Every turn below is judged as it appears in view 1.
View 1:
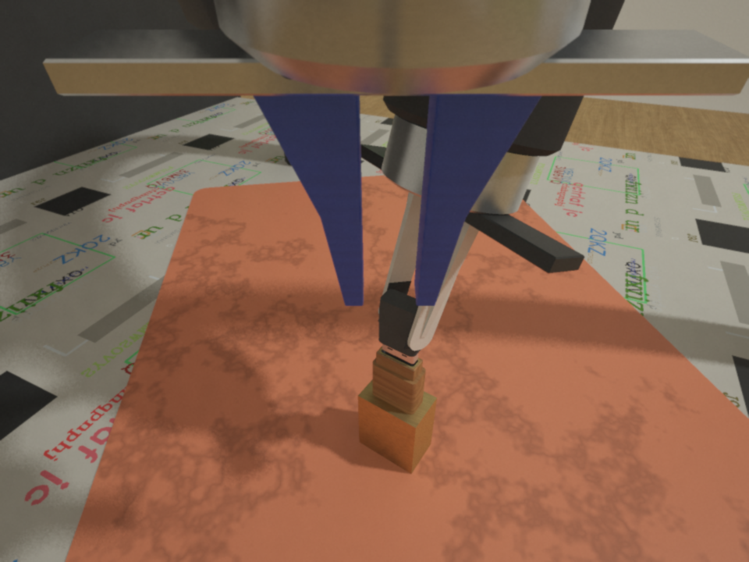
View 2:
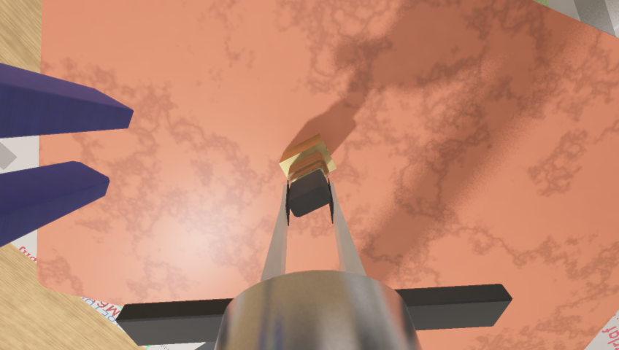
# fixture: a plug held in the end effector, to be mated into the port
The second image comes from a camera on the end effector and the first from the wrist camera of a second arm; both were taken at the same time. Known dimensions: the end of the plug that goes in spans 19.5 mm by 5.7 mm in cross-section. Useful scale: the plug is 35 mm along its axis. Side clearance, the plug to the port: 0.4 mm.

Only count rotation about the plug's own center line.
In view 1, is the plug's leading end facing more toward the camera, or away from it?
Away
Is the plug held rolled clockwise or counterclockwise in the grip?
Counterclockwise
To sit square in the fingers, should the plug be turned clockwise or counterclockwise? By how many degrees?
24 deg clockwise
